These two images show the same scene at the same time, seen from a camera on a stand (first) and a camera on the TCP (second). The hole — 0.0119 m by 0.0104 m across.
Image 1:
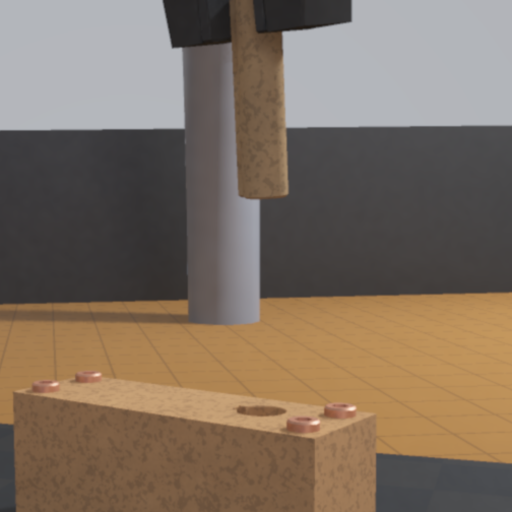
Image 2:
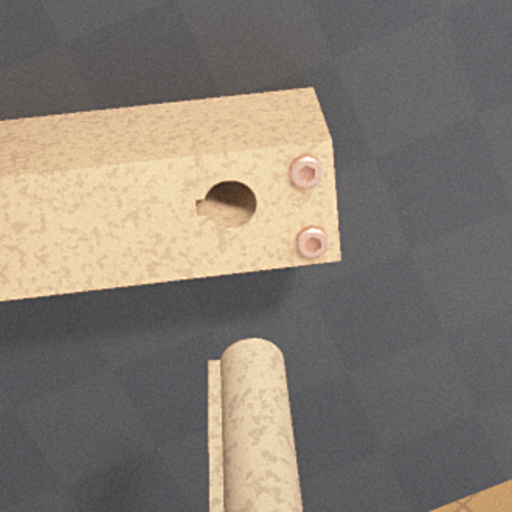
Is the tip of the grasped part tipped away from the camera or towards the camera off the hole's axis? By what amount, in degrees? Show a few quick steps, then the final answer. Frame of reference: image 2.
If it were straight, the grasped part would be seen about 38° from end-on
It's seen about 43° from end-on
Its tail end leans 43 - 38 = 5° away from the camera, so its tip points towards the camera
Answer: 5° towards
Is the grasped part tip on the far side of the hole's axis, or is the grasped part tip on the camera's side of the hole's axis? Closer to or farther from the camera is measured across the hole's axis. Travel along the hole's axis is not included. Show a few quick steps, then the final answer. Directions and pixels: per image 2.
Image 2: tip at [251, 361], hole at [230, 205]
Image 1: tip at [265, 197], hole at [261, 410]
Let g be the gap along the axis, d the offset away from image 2's camera, and s the offset to the right in image 2
s ≈ 2.5 mm
In image 2 it looks 22.0 mm out along the axis: 0.45 g + 0.89 d - 0.02 s = 22.0
In image 1 it looks 43.3 mm out along the axis: 0.98 g - 0.17 d - 0.12 s = 43.3
Solving: g = 44.9 mm, d = 2.1 mm
Answer: Far side
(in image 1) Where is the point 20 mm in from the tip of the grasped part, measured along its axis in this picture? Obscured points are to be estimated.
[261, 97]
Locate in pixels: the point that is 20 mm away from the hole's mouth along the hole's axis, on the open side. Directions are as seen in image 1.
[261, 317]
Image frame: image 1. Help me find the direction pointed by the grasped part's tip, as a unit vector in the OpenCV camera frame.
[0.06, 0.98, 0.18]
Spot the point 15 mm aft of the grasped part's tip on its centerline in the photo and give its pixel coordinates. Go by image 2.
[258, 449]
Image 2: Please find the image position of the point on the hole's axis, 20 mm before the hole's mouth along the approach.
[231, 258]
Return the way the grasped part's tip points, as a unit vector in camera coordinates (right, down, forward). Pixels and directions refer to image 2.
[-0.09, -0.35, 0.93]
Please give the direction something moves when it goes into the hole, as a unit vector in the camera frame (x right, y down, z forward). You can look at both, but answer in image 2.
[-0.08, -0.27, 0.96]
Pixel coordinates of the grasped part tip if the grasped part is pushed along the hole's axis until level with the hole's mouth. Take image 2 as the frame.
[242, 212]
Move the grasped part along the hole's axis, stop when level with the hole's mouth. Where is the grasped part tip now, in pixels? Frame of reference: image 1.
[265, 413]
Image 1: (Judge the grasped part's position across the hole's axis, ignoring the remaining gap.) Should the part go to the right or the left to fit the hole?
It should go to the left.
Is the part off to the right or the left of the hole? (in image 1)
It's off to the right.
